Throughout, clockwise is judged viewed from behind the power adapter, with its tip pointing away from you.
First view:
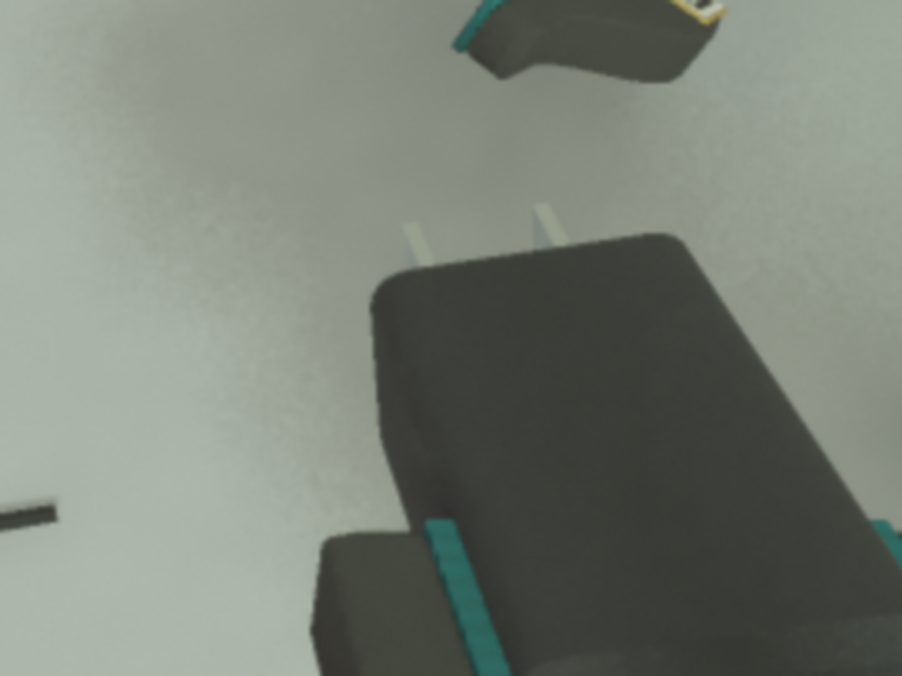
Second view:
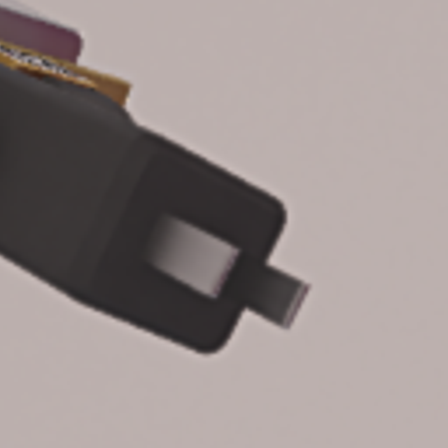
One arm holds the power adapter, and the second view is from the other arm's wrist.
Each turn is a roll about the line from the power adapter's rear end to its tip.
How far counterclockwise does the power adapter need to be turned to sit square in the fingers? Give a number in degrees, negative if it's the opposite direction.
-10
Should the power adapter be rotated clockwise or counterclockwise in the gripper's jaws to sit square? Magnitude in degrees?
clockwise, 10°
